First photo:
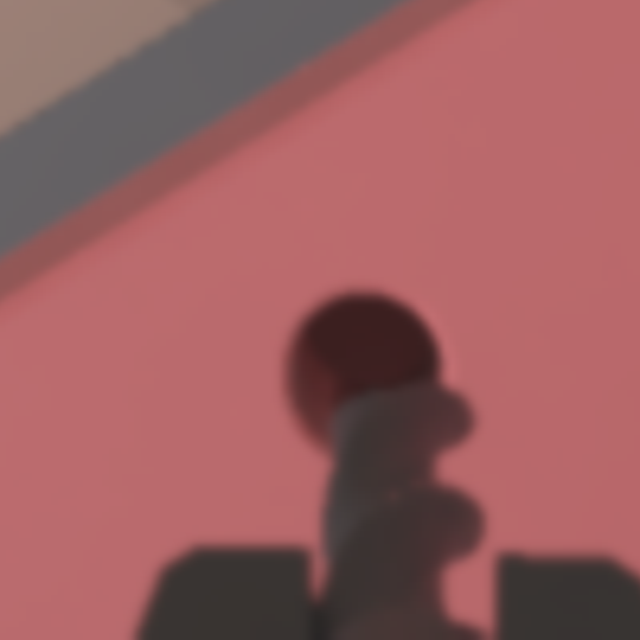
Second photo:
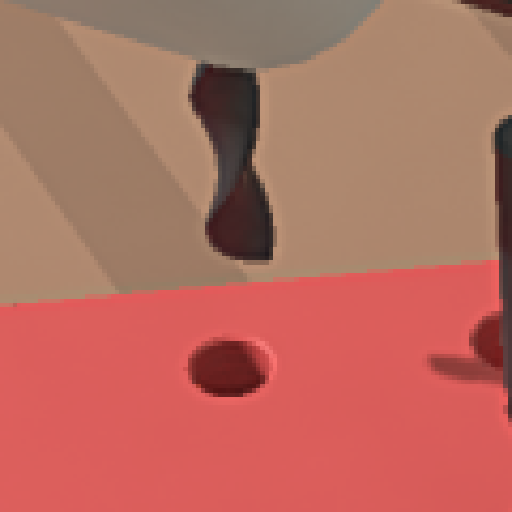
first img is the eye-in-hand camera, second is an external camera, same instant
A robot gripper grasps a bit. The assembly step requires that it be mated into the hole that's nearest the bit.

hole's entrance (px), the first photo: (367, 376)
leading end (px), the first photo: (403, 423)
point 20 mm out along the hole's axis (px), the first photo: (361, 480)
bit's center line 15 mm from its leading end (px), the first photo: (403, 515)
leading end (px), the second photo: (241, 249)
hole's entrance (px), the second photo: (231, 365)
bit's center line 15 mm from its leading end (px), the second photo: (228, 131)
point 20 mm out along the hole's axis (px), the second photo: (214, 215)
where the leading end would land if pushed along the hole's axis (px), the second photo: (254, 363)
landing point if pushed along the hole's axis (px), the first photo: (403, 350)
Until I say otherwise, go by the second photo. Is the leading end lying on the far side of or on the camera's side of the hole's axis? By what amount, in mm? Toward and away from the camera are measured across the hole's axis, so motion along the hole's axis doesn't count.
0 mm
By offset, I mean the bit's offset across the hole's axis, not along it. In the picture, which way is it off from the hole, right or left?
right
